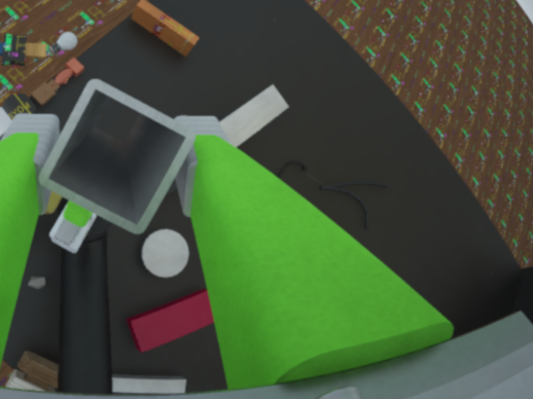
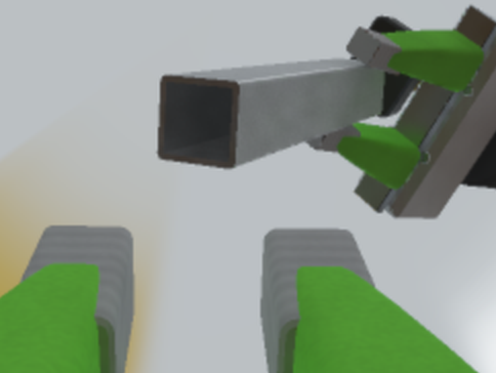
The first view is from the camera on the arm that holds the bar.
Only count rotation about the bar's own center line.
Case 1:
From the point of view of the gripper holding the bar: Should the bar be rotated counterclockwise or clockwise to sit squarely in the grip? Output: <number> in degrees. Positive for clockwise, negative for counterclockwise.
-27.4
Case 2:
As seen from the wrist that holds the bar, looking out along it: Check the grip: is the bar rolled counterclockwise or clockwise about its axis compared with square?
clockwise
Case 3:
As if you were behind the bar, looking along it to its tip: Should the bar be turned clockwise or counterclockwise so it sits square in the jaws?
counterclockwise
